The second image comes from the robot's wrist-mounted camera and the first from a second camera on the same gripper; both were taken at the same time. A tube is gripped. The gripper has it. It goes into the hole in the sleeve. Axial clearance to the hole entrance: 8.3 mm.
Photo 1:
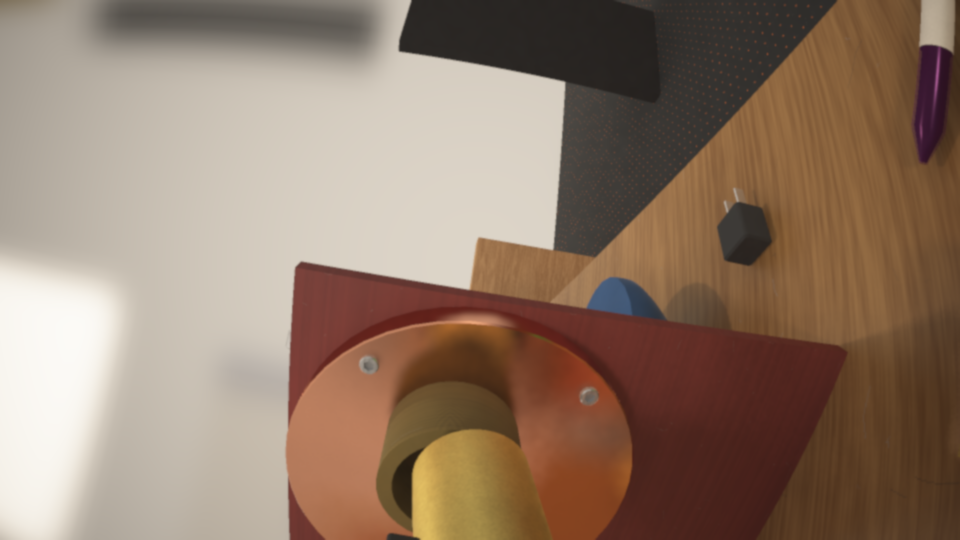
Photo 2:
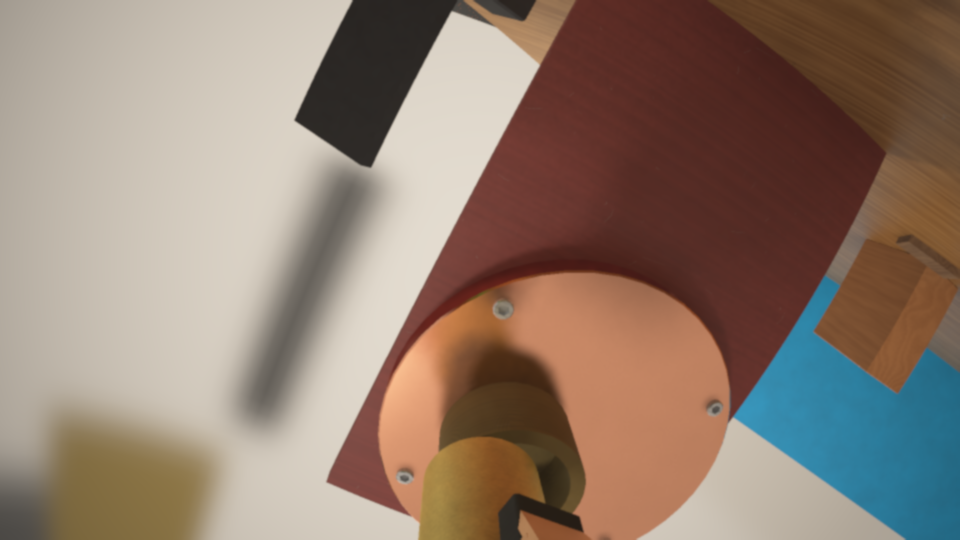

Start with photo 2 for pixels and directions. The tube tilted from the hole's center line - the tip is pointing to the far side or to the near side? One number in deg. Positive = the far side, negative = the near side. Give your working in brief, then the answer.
If it were straight, the tube would be seen about 40° from end-on
It's seen about 36° from end-on
Its rear end leans 40 - 36 = 4° to the near side, so its tip points to the far side
So: +4

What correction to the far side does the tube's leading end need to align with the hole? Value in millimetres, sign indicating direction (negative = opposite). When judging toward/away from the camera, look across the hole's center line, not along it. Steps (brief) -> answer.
Photo 2: tip at (481, 485), hole at (511, 490)
Photo 1: tip at (471, 477), hole at (451, 490)
Let g be the gap along the axis, d the offset away from photo 2's camera, and s the offset to the right in photo 2
s ≈ -9.1 mm
In photo 2 it looks -2.7 mm out along the axis: 0.66 g + 0.75 d + 0.03 s = -2.7
In photo 1 it looks 5.7 mm across the axis (right is positive): -0.91 d + 0.42 s = 5.7
Solving: g = 8.2 mm, d = -10.5 mm
So: +10.5

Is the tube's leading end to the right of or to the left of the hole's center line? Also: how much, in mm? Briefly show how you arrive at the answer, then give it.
Tip at (481, 485), hole at (511, 490)
Gap along the axis ≈ 8.3 mm
Pushed straight in, it lands at (480, 468)
Its miss has a component of 29.3 px left
Scale that way ≈ 3.2 px/mm
Offset = 29.3 / 3.2 = 9.2 mm
So: Left, 9.2 mm

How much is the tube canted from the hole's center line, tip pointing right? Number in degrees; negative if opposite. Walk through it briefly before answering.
Tip at (481, 485)
20 mm back along its center line: (484, 528)
If it were straight, that would be at (483, 532)
The difference has a component of 1.4 px right
At about 3.8 px/mm, that's 1.4 / 3.8 = 0.4 mm
Its rear end leans asin(0.4 / 20) = 1° that way, so its tip points left
So: -1
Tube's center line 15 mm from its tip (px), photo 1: (476, 510)
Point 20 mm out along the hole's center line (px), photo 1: (450, 534)
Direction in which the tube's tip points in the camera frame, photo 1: [-0.11, -0.27, 0.96]
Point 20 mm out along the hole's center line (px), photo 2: (517, 534)
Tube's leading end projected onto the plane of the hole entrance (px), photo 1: (470, 460)

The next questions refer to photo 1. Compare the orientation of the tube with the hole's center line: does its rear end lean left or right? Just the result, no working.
Right

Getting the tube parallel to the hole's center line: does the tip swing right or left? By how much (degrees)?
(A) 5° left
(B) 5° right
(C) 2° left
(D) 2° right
B
